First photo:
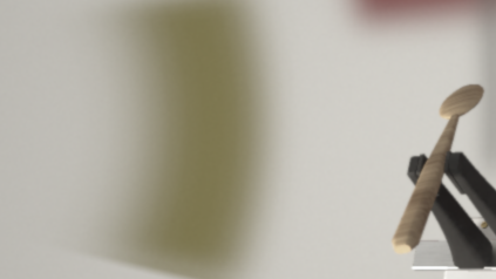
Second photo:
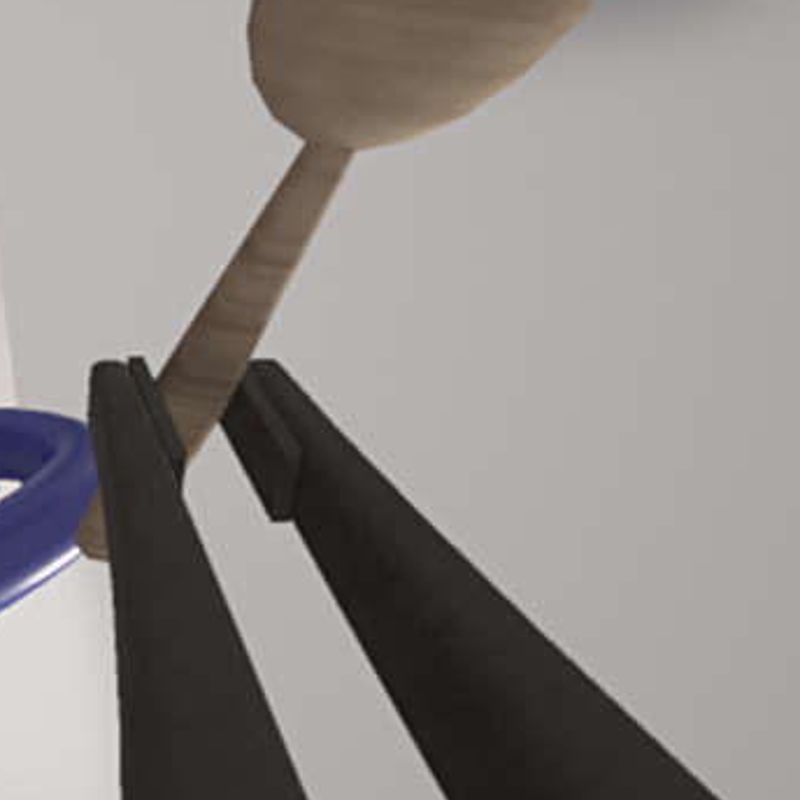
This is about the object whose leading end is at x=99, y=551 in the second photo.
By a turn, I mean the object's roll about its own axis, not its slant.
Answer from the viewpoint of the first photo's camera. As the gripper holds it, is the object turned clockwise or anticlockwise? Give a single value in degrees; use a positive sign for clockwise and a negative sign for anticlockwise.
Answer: -8
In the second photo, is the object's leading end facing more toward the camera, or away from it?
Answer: away
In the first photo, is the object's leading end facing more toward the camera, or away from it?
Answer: toward
